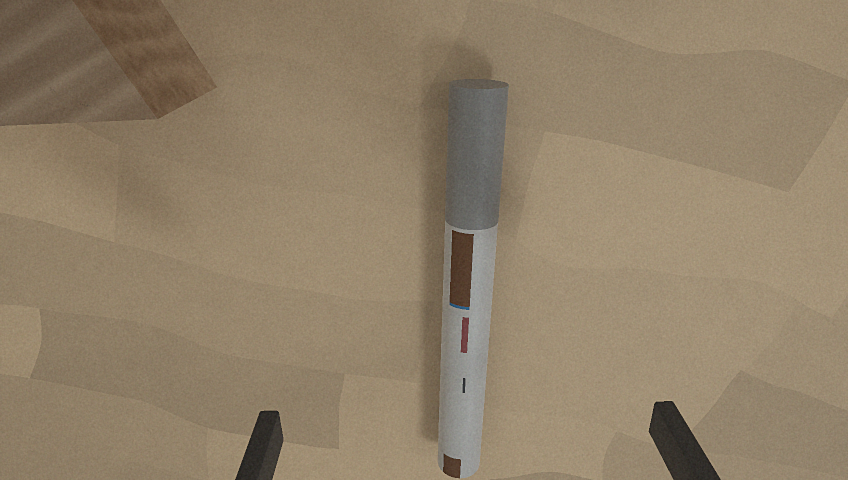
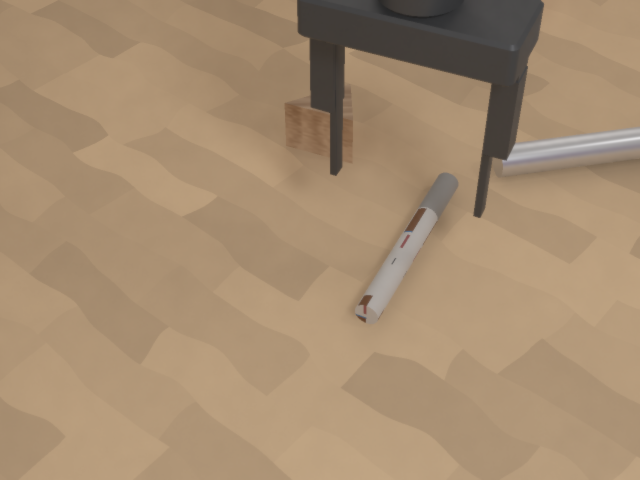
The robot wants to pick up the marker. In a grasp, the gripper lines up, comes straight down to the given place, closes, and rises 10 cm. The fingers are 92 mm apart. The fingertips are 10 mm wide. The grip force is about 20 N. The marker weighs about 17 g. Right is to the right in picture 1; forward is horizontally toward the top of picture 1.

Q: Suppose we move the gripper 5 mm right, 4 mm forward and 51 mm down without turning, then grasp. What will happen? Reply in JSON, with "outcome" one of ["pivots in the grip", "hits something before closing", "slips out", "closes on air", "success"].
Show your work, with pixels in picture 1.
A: Open fingertips: (328, 303) and (608, 296)
Their height above the table: 6 mm
Way in: clear.
The fingers overlap it by 10 mm from their tips.
Width at the pads: 15 mm
Once gripped, the pads press on it head-on.
Weight: about 17 g
Center of mass: (467, 302), 0 mm horizontally from the middle of where it's gripped
The pads can hold that.
Answer: {"outcome": "success"}
